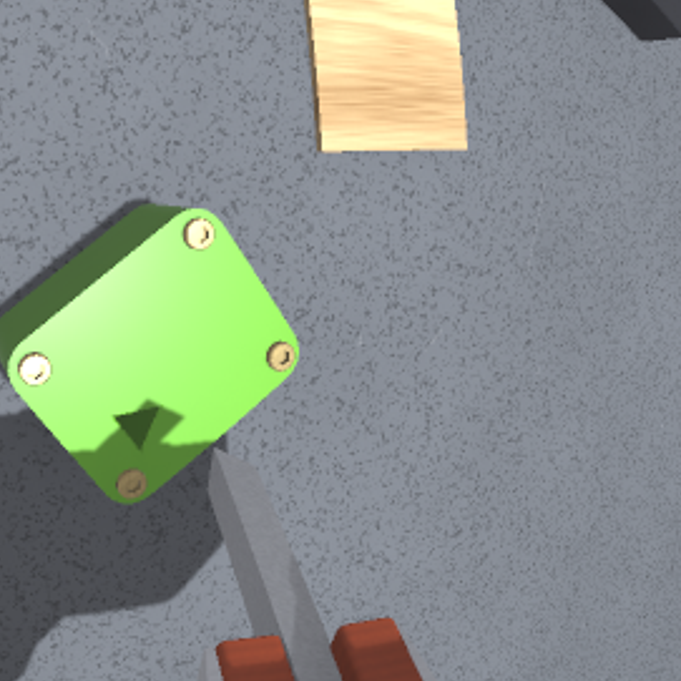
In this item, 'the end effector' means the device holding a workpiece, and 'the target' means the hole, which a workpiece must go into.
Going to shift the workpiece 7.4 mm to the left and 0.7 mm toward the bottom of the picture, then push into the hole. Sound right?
No. Swing the workpiece's back end 9° to the right and 14° toward the top of the picture, pivoting on its tip. Roll it 36° anticlockwise, as seen from its back end. Then make that move, and slide it straight in.
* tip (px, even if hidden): [224, 466]
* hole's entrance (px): [138, 425]
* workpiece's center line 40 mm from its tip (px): [291, 646]
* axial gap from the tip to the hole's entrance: 25.9 mm
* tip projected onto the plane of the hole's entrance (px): [172, 418]
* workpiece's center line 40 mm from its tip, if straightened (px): [352, 581]
